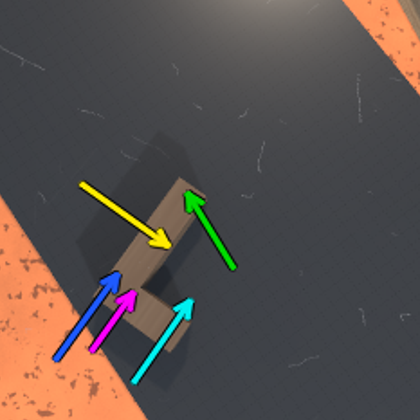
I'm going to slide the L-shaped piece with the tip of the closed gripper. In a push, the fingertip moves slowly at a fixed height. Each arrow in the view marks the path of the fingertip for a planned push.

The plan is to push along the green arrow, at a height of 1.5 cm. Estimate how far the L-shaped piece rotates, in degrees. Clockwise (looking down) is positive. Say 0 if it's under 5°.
-17
